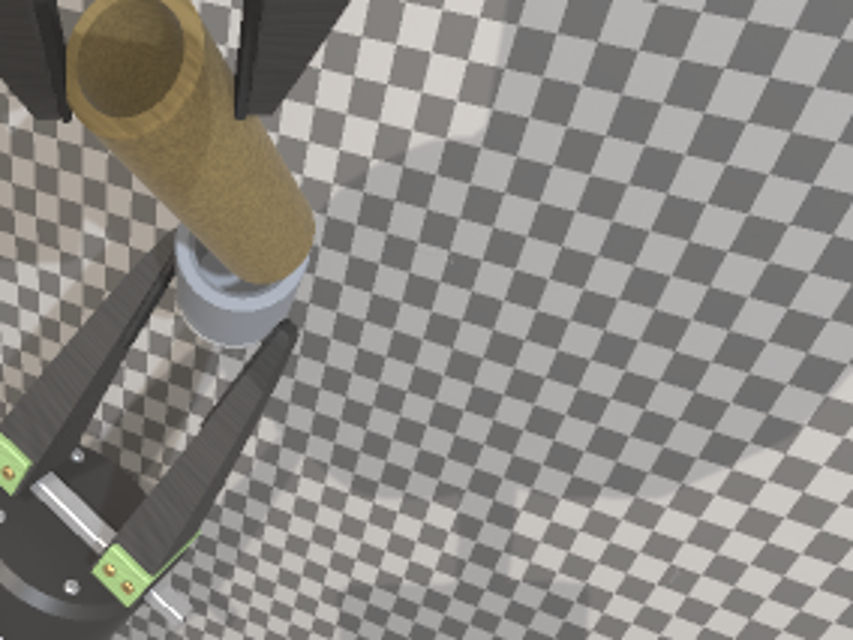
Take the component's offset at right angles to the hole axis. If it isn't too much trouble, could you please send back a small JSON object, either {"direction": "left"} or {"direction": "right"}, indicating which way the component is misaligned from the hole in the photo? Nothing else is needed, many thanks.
{"direction": "right"}
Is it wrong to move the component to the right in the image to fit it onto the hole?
Yes
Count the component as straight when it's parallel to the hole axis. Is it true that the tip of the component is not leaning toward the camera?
Yes
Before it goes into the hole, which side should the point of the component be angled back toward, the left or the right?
It should be angled back toward the left.
